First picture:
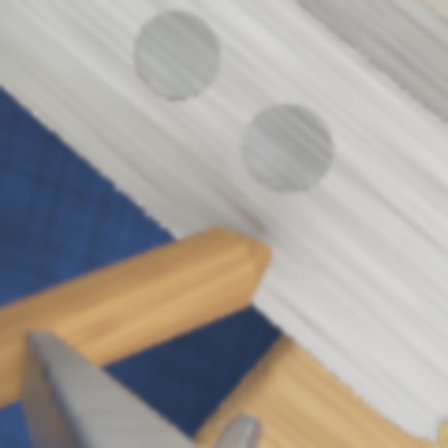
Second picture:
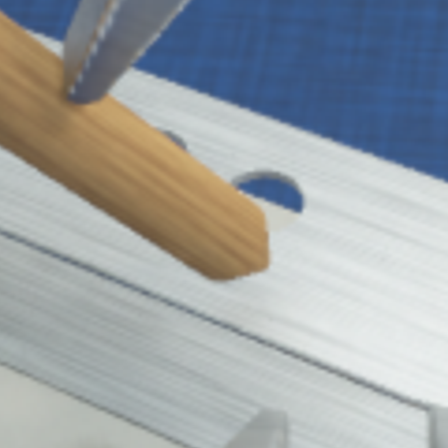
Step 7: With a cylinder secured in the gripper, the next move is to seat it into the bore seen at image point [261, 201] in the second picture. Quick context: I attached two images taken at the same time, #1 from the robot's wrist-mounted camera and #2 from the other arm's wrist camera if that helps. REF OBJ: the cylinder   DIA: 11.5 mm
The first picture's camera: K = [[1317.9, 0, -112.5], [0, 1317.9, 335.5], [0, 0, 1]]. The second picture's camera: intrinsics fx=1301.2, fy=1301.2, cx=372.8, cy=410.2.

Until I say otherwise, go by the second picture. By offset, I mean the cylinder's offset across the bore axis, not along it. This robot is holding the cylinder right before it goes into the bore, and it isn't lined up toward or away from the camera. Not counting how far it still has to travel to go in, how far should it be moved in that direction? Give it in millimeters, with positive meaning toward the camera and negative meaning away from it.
-13.7 mm

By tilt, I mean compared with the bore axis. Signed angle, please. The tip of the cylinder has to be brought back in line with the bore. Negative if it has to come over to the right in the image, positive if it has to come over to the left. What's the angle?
32°

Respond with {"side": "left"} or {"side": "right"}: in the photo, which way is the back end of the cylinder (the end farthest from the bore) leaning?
{"side": "left"}

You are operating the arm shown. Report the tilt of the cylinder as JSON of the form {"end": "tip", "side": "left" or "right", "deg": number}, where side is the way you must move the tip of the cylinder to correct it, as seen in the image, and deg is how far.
{"end": "tip", "side": "left", "deg": 32}

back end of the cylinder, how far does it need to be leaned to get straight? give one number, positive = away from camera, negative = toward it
+7°

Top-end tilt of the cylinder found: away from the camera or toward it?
The top end is tilted 7° toward the camera.
